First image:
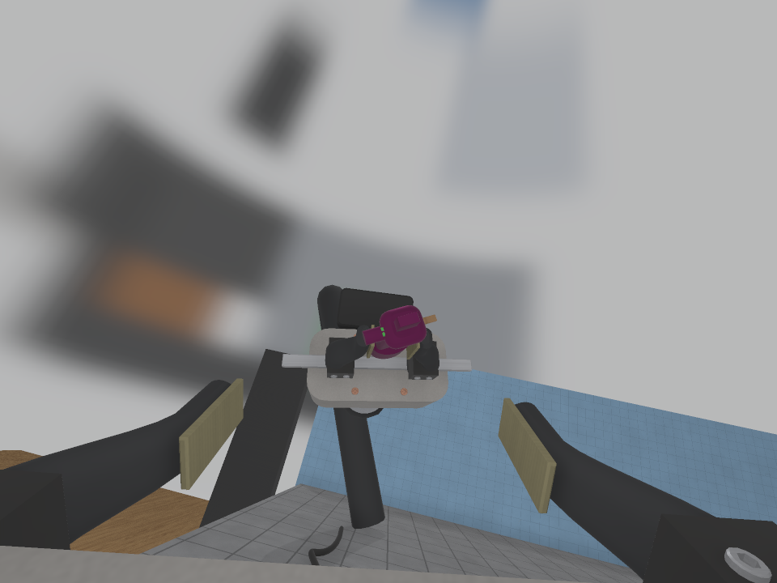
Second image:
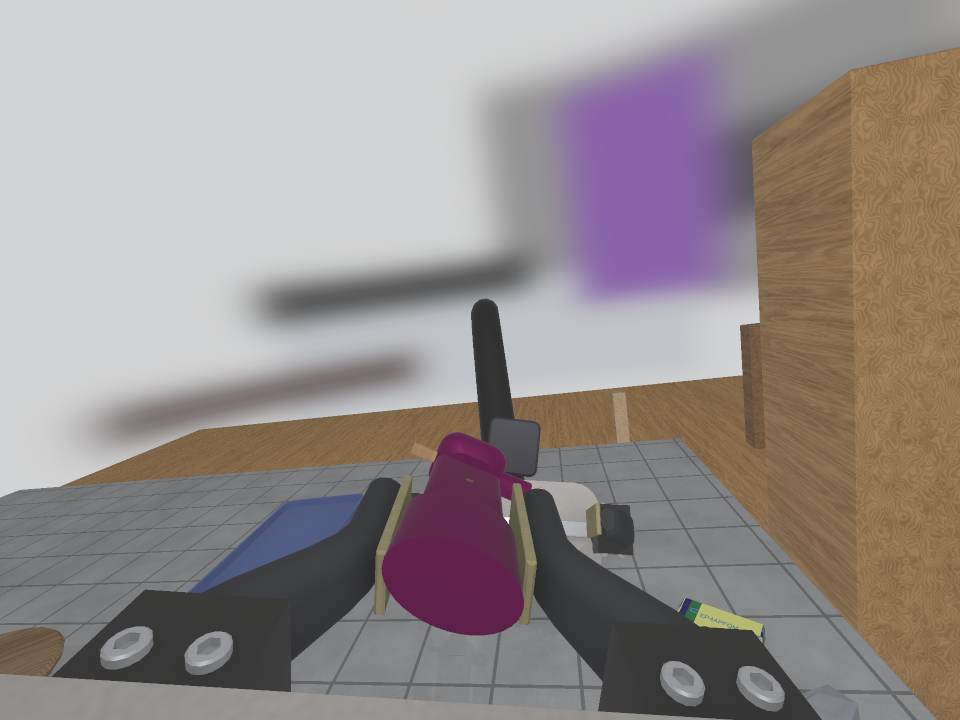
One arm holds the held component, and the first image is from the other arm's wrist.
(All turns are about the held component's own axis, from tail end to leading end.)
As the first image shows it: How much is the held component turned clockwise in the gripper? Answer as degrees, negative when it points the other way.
-18
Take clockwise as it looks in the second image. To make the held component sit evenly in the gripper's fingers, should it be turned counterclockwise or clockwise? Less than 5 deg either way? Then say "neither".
Counterclockwise
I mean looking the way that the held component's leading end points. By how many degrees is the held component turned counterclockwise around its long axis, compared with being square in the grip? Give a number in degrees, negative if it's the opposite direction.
-18
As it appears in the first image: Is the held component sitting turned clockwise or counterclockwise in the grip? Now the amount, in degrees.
18 deg counterclockwise
